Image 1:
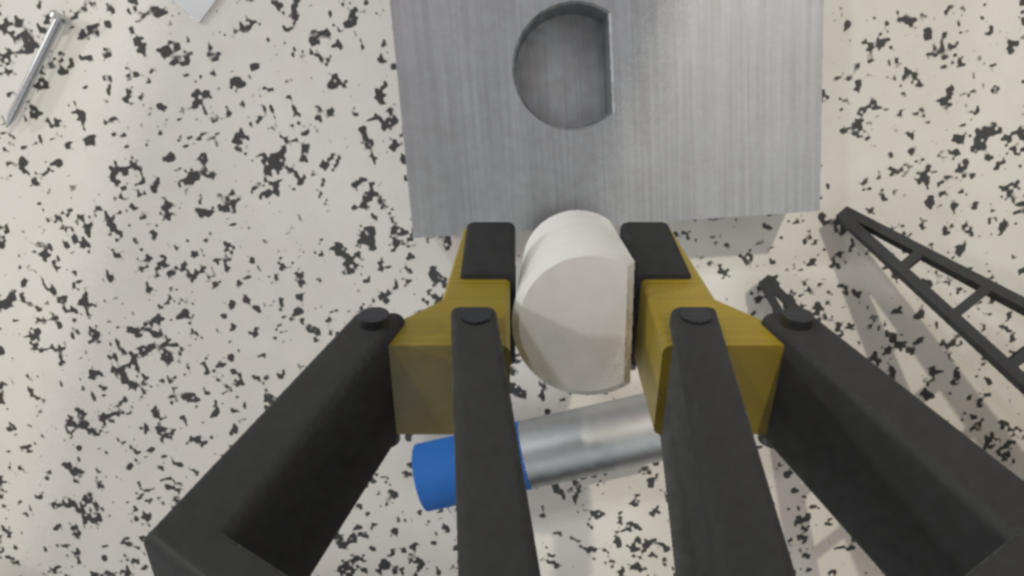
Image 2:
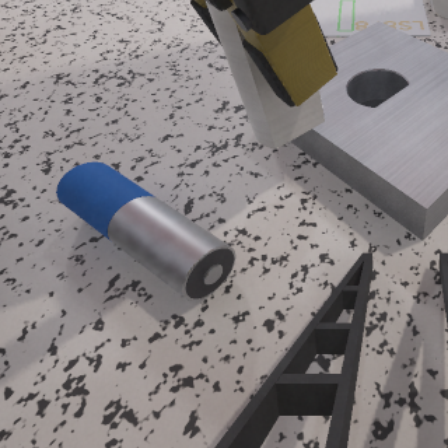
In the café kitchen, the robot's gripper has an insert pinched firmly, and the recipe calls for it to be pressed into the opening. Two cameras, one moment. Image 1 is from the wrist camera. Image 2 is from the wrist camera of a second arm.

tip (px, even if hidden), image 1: (576, 263)
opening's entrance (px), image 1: (574, 66)
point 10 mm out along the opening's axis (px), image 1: (577, 63)
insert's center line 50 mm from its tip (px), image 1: (587, 318)
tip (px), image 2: (290, 127)
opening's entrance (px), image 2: (378, 87)
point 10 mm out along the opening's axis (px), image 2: (378, 67)
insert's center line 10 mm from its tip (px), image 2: (284, 106)
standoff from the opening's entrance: 4.6 mm
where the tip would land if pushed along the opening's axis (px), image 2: (293, 137)
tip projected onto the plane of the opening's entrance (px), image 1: (575, 259)

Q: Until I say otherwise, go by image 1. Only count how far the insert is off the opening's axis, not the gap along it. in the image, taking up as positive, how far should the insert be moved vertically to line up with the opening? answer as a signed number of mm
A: +44.4 mm

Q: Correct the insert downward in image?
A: No

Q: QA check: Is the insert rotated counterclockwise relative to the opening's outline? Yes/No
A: No

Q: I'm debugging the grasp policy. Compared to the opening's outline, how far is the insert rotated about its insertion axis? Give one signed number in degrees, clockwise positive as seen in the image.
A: 4°

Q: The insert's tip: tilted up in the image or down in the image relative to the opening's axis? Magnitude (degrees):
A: 0°

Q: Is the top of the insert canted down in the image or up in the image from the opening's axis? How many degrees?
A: 0°

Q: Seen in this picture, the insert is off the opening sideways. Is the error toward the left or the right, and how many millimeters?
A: Toward the right, 1.0 mm

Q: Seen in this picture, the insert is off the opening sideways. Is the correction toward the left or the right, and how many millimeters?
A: Toward the left, 1.0 mm

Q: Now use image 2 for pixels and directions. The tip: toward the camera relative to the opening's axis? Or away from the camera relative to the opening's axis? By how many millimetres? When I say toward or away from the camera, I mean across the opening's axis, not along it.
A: toward, 25.7 mm

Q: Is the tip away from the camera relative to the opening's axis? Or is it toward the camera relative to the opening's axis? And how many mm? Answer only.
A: toward, 25.7 mm

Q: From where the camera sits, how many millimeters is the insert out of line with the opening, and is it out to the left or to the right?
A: 36.2 mm, to the left

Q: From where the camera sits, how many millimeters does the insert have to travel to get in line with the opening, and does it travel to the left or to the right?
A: 36.2 mm, to the right
